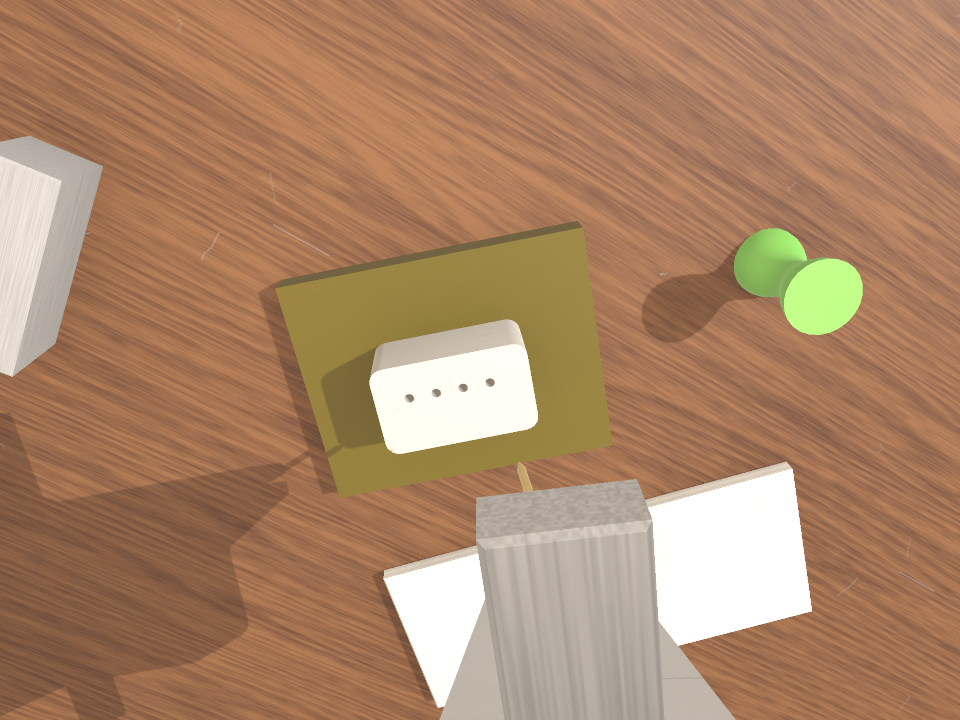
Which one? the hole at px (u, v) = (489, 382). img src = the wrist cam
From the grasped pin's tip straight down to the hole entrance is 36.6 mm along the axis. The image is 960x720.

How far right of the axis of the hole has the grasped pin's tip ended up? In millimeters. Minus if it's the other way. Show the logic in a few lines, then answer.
Tip at x=519, y=462, hole at x=489, y=382
Gap along the axis ≈ 36.6 mm
Pushed straight in, it lands at x=504, y=391
Its miss has a component of 12.9 px right
Scale that way ≈ 3.8 px/mm
Offset = 12.9 / 3.8 = 3.4 mm
Answer: +3.4
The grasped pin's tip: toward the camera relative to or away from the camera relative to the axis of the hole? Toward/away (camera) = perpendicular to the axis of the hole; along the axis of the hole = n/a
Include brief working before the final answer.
Tip at x=519, y=462, hole at x=489, y=382
Gap along the axis ≈ 36.6 mm
Pushed straight in, it lands at x=504, y=391
Its miss has a component of 11.0 px away from the camera
Scale that way ≈ 3.45 px/mm
Offset = 11.0 / 3.45 = 3.2 mm
Answer: Away
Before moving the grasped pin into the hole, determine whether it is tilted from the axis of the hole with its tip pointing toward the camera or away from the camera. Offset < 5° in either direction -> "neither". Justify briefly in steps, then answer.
If it were straight, the grasped pin would be seen about 31° from end-on
It's seen about 34° from end-on
Its back end leans 34 - 31 = 3° away from the camera, so its tip points toward the camera
Answer: neither
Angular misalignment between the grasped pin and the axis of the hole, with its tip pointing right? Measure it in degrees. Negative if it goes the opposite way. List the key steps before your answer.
Tip at x=519, y=462
10 mm back along its center line: x=527, y=488
If it were straight, that would be at x=524, y=486
The difference has a component of 3.2 px right
At about 4.85 px/mm, that's 3.2 / 4.85 = 0.7 mm
Its back end leans asin(0.7 / 10) = 4° that way, so its tip points left
Answer: -4
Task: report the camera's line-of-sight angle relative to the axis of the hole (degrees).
25°
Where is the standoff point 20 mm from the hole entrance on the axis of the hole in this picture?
x=495, y=417
